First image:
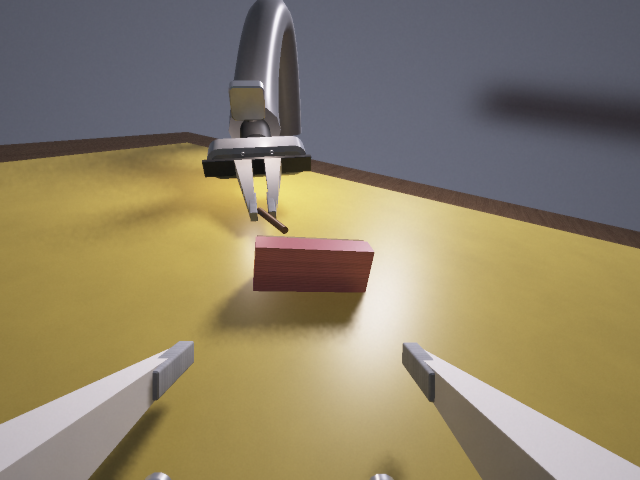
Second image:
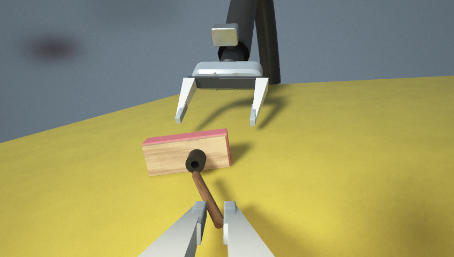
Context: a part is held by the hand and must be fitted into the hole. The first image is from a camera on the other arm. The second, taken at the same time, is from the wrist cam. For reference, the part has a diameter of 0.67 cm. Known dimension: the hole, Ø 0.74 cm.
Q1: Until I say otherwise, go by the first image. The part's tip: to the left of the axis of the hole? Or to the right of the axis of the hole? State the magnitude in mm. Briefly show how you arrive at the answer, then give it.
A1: Tip at [284, 230], hole at [293, 248]
Gap along the axis ≈ 27.3 mm
Pushed straight in, it lands at [287, 244]
Its miss has a component of 4.5 px to the left
Scale that way ≈ 1.26 px/mm
Offset = 4.5 / 1.26 = 3.6 mm
=> left, 3.6 mm
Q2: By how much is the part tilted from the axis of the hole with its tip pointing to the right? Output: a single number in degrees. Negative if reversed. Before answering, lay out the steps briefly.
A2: Tip at [284, 230]
50 mm back along its center line: [263, 213]
If it were straight, that would be at [280, 210]
The difference has a component of 17.6 px to the left
At about 1.01 px/mm, that's 17.6 / 1.01 = 17.4 mm
Its back end leans asin(17.4 / 50) = 20° that way, so its tip points to the right
=> +20
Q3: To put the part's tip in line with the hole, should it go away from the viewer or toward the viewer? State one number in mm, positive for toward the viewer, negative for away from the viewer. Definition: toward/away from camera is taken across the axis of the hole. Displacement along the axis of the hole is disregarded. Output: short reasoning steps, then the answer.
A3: The first image: tip at [284, 230], hole at [293, 248]
The second image: tip at [195, 174], hole at [195, 164]
Let g be the gap along the axis, d the offset away from the first image's camera, and s the offset to the right in the first image
s ≈ -3.6 mm
In the first image it looks 17.0 mm out along the axis: 0.46 g - 0.89 d - 0.01 s = 17.0
In the second image it looks 7.2 mm out along the axis: 0.44 g + 0.89 d + 0.13 s = 7.2
Solving: g = 27.4 mm, d = -4.9 mm
=> -4.9
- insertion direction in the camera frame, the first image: [0.16, 0.44, -0.88]
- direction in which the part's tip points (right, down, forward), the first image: [0.50, 0.37, -0.79]
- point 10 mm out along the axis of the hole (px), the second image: [193, 169]
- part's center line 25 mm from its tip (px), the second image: [203, 191]
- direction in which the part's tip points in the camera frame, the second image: [-0.34, -0.29, 0.89]
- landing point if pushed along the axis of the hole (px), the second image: [199, 160]
